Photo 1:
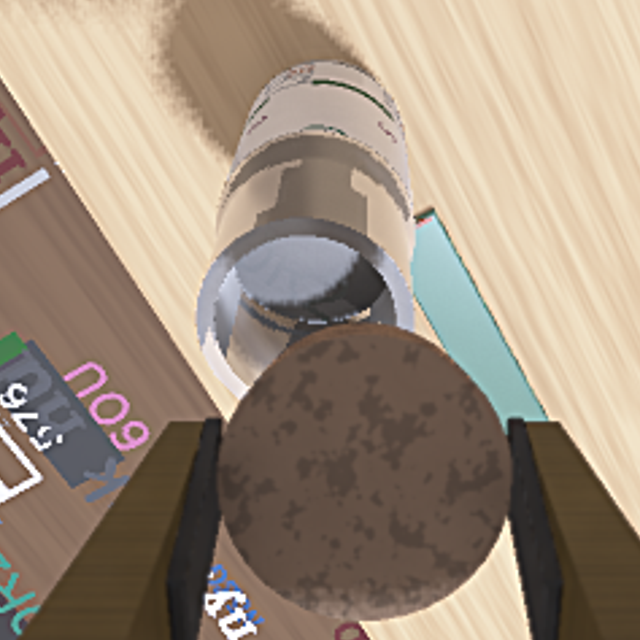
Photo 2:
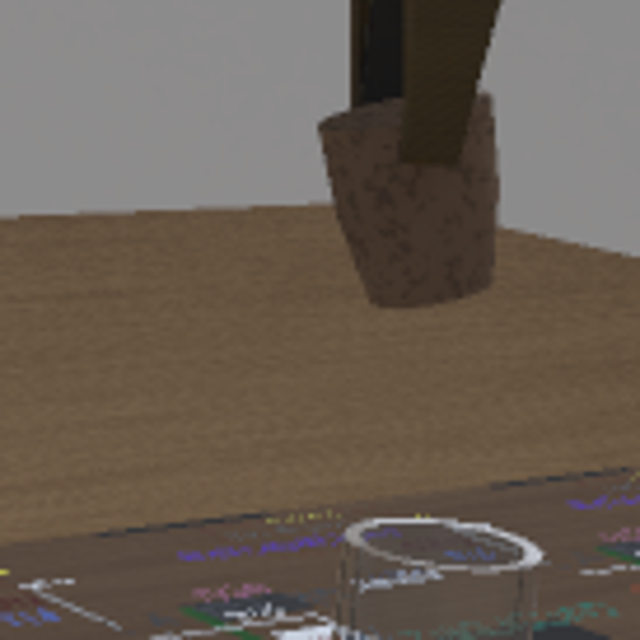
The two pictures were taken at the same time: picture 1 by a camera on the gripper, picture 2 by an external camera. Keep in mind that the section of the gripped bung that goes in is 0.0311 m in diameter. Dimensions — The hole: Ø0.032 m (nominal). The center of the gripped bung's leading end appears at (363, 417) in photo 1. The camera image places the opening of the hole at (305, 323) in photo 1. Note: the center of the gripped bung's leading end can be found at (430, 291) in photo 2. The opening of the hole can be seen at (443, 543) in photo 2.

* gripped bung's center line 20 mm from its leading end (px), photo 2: (415, 190)
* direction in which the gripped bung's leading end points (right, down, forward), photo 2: [0.20, 0.94, 0.28]
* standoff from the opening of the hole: 47.7 mm
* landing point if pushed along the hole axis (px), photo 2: (401, 528)
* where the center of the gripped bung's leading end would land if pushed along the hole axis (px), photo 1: (363, 293)
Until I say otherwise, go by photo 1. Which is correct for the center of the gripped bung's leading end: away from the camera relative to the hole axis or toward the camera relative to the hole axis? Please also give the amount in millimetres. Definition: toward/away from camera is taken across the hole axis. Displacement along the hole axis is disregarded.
toward, 6.3 mm
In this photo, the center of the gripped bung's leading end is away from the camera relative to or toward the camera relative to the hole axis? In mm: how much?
toward, 6.3 mm
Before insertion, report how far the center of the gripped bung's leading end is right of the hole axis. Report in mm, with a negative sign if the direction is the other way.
9.7
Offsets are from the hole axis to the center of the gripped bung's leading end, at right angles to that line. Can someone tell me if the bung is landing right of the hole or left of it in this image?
It's landing right of it.
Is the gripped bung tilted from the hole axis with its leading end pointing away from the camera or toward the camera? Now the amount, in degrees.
away, 15.1°
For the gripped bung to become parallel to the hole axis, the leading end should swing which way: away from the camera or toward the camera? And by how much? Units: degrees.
toward, 15.1°
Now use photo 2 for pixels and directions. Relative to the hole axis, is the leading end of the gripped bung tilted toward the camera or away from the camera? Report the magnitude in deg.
away, 4.0°
